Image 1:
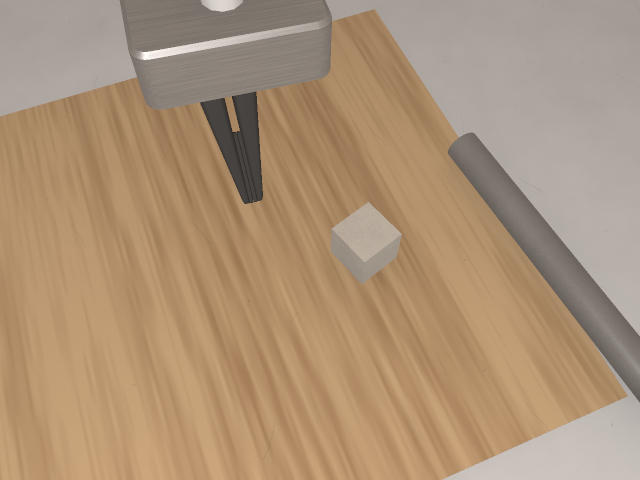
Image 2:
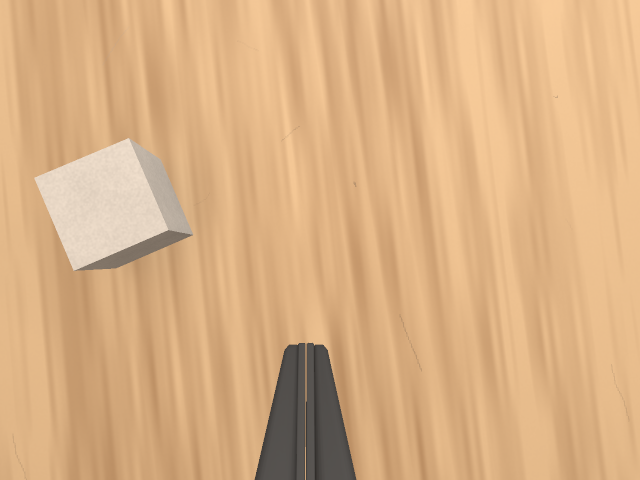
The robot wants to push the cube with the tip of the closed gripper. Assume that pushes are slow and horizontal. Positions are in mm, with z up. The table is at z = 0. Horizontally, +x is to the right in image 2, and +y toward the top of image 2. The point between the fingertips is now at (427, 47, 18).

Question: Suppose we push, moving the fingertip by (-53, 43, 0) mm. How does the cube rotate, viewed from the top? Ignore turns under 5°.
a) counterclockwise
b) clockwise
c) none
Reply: a
